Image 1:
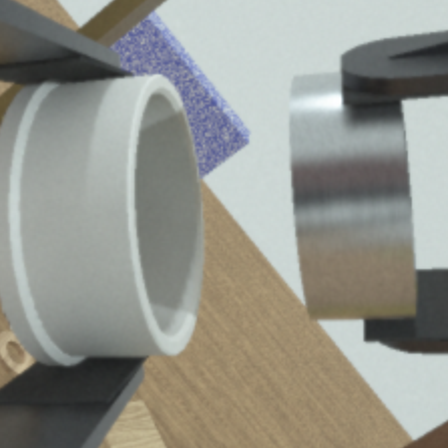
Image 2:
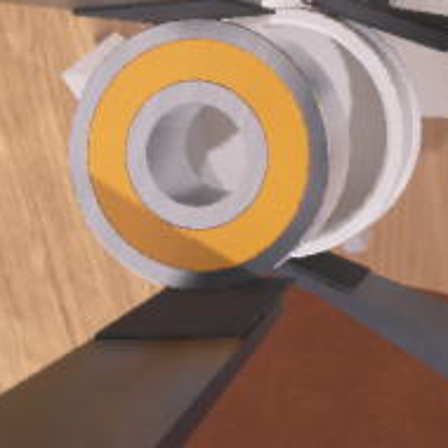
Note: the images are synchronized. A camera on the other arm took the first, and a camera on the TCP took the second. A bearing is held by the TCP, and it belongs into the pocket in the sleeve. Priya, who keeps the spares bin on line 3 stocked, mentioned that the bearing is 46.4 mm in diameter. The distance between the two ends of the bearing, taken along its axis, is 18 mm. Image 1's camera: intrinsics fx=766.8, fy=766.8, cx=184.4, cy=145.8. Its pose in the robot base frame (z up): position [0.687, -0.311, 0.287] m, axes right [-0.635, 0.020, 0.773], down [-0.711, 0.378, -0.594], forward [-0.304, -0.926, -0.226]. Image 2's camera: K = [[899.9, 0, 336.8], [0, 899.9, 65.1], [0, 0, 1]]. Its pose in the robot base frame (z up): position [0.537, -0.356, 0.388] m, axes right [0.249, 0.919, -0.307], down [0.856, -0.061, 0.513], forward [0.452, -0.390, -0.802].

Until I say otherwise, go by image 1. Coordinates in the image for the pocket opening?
(173, 212)
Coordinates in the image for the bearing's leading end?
(305, 196)
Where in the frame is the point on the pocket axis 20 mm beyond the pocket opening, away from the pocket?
(275, 206)
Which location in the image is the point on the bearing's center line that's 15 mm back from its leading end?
(385, 191)
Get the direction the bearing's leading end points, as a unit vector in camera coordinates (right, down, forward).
[-0.97, 0.08, 0.24]
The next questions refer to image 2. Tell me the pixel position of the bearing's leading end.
(229, 144)
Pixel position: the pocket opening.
(278, 132)
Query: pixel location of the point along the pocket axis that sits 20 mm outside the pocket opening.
(252, 140)
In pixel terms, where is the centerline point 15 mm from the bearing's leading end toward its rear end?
(202, 152)
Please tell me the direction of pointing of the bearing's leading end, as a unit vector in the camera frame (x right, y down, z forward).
[0.19, 0.00, 0.98]
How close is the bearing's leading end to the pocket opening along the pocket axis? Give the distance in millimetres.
25.5 mm
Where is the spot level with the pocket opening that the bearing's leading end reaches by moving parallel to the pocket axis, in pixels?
(265, 134)
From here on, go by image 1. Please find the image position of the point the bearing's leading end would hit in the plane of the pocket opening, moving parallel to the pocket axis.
(175, 204)
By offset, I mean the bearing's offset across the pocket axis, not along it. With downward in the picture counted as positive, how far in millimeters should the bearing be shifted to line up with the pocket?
+1.6 mm
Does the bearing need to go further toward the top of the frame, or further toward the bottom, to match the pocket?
Further toward the bottom
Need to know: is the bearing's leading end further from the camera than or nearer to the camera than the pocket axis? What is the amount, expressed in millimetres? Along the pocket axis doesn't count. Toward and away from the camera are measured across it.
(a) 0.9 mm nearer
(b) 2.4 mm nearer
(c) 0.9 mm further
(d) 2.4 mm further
d
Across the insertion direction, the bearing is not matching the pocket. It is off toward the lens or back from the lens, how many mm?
Back from the lens, 2.4 mm.
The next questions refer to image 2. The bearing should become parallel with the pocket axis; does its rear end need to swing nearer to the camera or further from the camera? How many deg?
0 degrees
